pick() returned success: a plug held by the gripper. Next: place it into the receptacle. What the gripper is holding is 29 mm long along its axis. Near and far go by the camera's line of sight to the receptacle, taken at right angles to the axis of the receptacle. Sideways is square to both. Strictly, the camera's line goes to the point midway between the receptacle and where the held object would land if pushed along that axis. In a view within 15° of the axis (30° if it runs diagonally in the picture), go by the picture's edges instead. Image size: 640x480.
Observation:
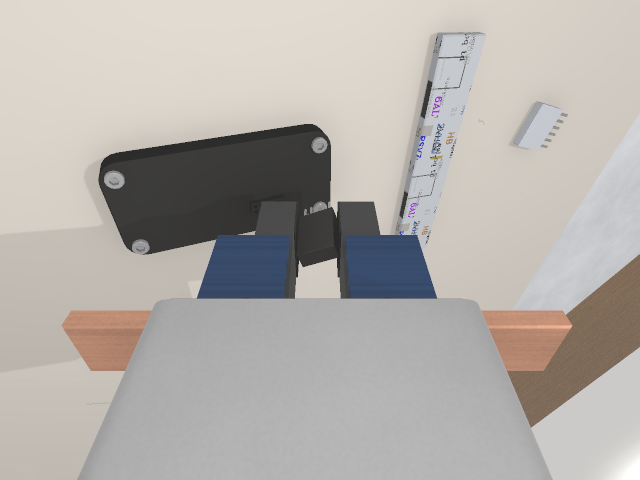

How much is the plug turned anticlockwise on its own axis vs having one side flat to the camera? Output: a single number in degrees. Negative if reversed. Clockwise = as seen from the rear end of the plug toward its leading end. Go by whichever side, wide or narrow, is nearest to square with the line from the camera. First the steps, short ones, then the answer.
Across its leading end, its midline runs from (305, 212) to (331, 204)
Square to the camera, that would run from (304, 208) to (331, 208)
So it's rolled about 21° anticlockwise
Answer: 21

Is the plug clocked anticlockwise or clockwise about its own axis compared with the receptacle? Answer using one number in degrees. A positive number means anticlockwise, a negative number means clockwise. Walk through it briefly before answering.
Across its leading end, its midline runs from (305, 212) to (331, 204)
Matched to the receptacle, that would run from (304, 208) to (331, 208)
So it's rolled about 20° anticlockwise
Answer: 20

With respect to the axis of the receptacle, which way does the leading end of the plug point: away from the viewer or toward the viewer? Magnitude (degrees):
away, 8°

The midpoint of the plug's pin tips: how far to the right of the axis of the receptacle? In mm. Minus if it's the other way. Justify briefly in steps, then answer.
Leading end at (318, 208), receptacle at (267, 206)
Gap along the axis ≈ 10.7 mm
Pushed straight in, it lands at (309, 195)
Its miss has a component of 42.3 px to the right
Scale that way ≈ 2.38 px/mm
Offset = 42.3 / 2.38 = 17.8 mm
Answer: 17.8

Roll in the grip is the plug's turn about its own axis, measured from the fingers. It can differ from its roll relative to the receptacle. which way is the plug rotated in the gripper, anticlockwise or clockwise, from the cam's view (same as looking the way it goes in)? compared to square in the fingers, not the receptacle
anticlockwise

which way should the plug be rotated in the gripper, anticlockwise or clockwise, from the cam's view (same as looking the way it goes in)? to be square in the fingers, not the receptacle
clockwise

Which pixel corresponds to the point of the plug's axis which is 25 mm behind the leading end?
(318, 248)

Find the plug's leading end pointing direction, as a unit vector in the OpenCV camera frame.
[0.00, -0.63, 0.78]

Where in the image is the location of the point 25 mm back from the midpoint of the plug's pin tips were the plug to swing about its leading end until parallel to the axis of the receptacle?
(342, 245)
